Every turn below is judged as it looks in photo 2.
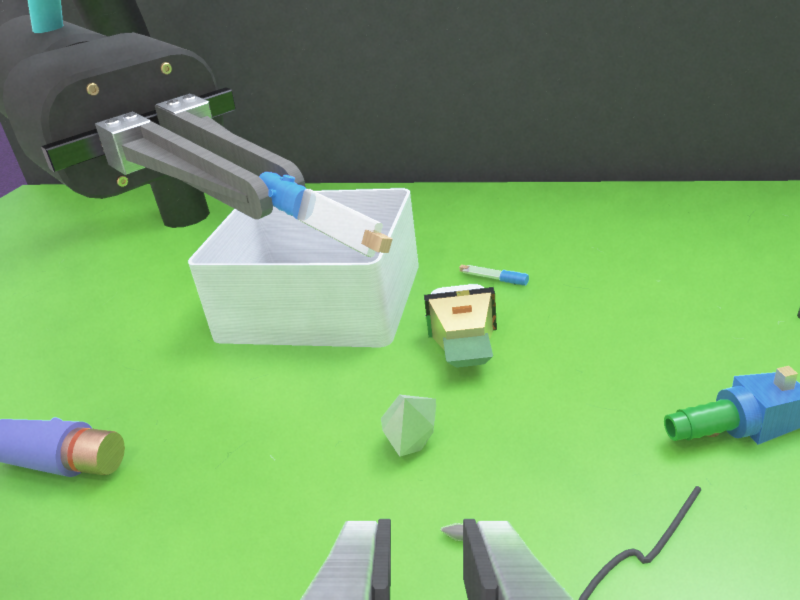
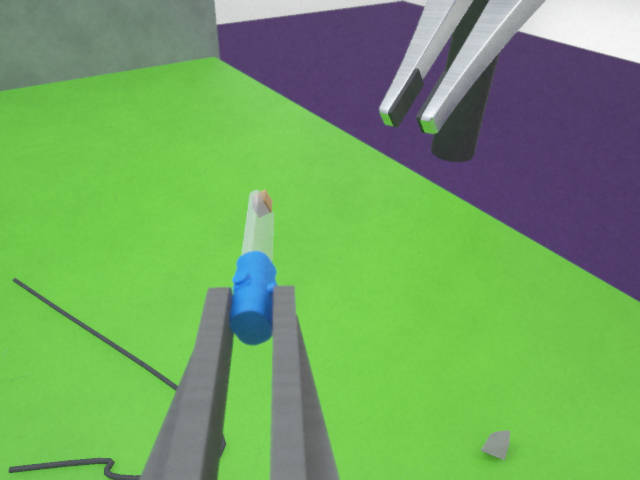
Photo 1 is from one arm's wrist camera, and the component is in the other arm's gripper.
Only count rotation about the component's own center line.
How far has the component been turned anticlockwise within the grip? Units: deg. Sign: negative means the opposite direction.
27.5
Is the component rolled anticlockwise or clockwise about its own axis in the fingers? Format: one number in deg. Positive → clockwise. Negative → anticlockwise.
-27.5
